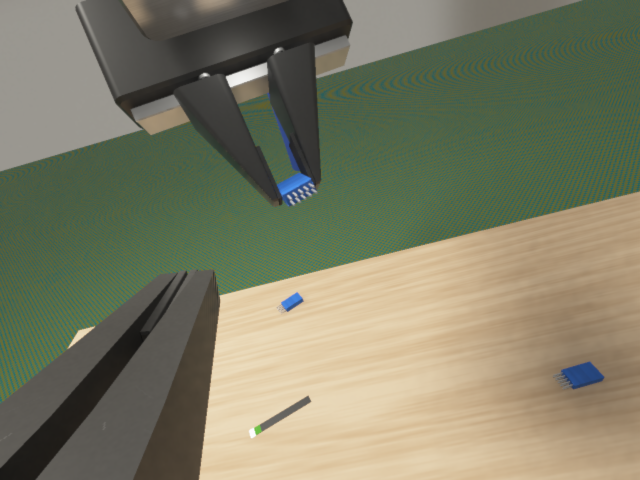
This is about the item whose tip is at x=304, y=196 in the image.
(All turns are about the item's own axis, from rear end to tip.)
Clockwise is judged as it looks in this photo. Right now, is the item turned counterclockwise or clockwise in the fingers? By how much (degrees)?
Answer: 7° counterclockwise

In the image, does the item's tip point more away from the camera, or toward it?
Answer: Toward

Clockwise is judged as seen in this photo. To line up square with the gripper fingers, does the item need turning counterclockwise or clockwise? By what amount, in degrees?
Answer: 7° clockwise

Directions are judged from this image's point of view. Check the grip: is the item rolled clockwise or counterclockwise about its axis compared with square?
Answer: Counterclockwise

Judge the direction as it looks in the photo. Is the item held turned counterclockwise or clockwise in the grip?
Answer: Counterclockwise
